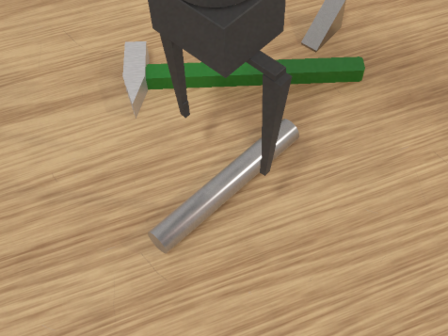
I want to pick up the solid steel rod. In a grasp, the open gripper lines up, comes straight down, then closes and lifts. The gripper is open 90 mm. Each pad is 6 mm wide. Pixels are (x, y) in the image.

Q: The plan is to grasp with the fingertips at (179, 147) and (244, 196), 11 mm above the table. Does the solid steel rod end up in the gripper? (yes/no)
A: yes
